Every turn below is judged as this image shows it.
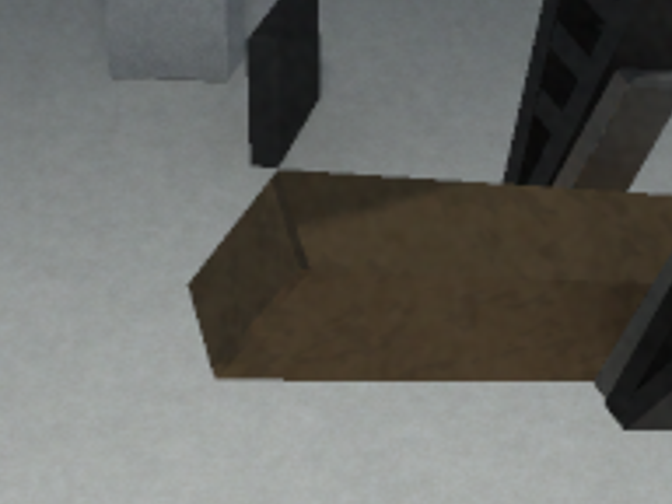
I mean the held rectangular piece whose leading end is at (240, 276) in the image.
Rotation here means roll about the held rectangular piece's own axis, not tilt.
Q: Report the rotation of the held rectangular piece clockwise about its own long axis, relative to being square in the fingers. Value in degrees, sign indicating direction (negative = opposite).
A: 16.9

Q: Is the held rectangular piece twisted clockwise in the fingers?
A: Yes
